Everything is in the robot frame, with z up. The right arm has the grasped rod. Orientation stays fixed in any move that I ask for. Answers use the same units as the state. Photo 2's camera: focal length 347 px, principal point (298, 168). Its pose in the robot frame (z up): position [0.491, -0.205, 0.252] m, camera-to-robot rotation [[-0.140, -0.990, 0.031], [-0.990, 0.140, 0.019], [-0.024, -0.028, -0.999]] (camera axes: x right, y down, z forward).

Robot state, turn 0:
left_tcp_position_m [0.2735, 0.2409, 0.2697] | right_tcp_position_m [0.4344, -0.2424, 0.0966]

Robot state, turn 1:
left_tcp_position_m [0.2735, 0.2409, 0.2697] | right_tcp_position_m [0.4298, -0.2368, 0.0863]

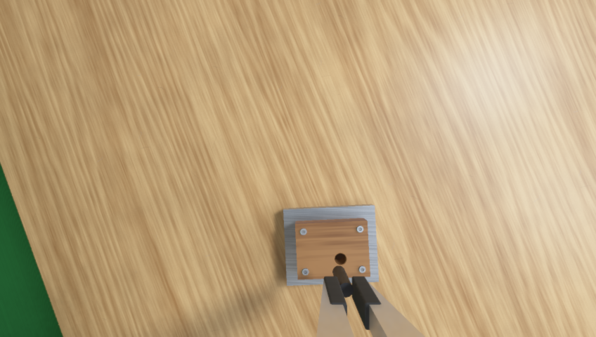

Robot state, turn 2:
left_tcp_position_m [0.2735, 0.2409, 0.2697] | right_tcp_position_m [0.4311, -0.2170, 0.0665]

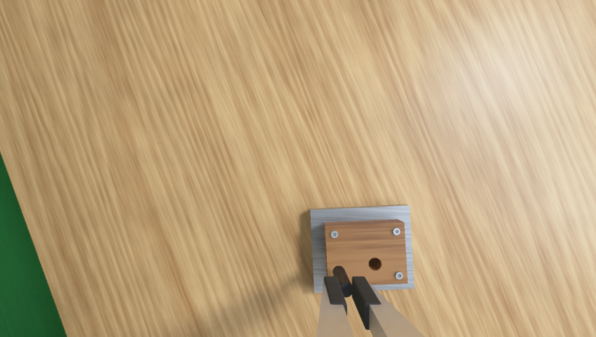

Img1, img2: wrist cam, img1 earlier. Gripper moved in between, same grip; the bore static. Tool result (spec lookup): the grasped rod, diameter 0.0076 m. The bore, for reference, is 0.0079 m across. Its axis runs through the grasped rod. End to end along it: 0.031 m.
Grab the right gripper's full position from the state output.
[0.4311, -0.2170, 0.0665]
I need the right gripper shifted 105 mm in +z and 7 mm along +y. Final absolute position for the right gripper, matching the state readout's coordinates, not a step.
[0.4311, -0.2100, 0.1715]
